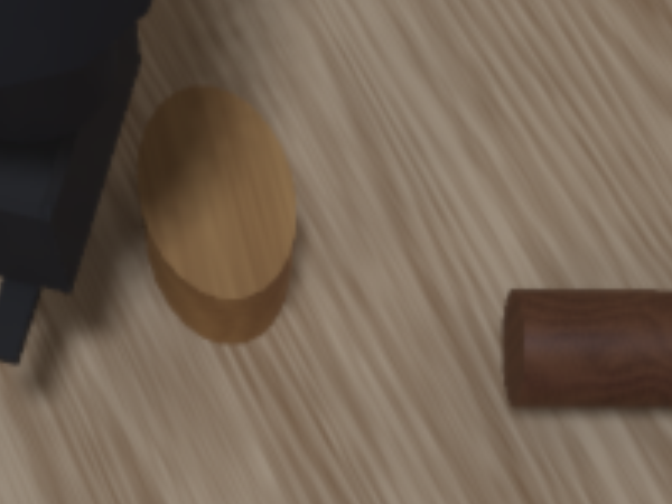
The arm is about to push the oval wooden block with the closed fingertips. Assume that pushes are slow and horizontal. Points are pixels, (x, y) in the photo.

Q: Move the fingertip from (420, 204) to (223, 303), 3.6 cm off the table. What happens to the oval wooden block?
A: It slides, and turns clockwise by about 30° (seen from above).
